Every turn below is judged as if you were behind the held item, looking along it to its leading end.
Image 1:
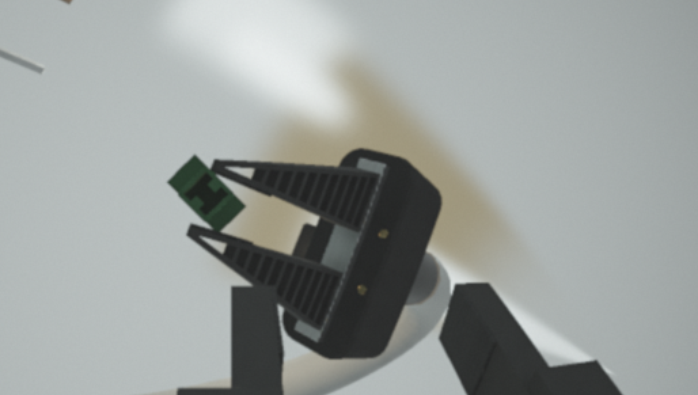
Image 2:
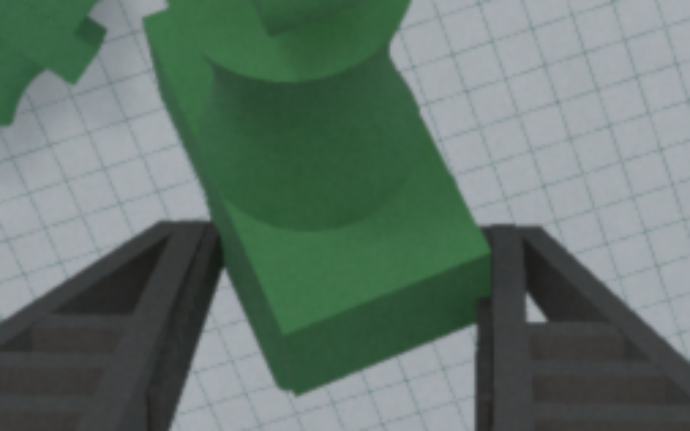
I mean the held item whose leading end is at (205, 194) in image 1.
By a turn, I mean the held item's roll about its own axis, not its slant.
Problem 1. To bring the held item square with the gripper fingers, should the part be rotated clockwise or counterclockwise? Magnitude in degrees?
clockwise, 25°
